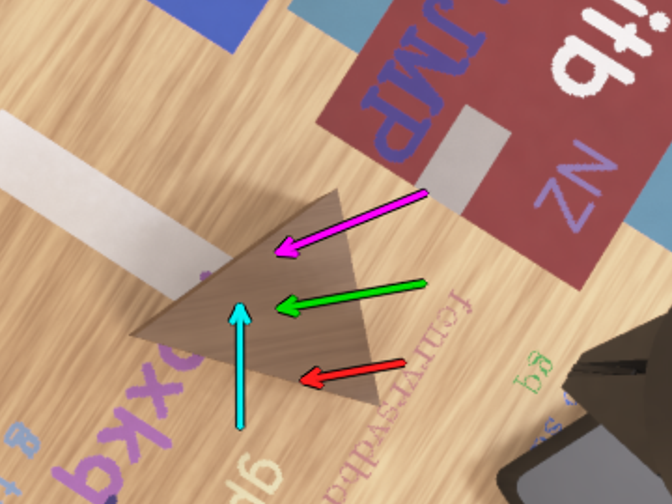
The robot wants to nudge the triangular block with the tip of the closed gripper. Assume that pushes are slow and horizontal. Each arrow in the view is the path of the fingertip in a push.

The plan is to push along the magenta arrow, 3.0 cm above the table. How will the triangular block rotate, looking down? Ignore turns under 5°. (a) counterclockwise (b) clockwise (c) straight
a
